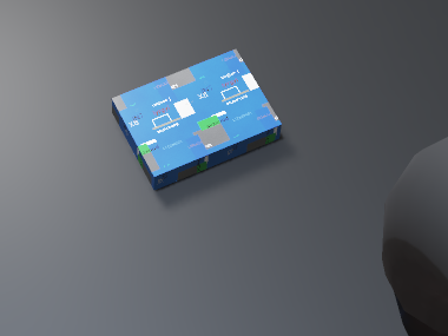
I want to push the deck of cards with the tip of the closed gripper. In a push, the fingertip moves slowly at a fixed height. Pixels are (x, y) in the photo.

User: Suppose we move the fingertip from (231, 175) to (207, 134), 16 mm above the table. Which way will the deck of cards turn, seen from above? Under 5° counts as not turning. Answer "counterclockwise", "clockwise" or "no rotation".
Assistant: no rotation
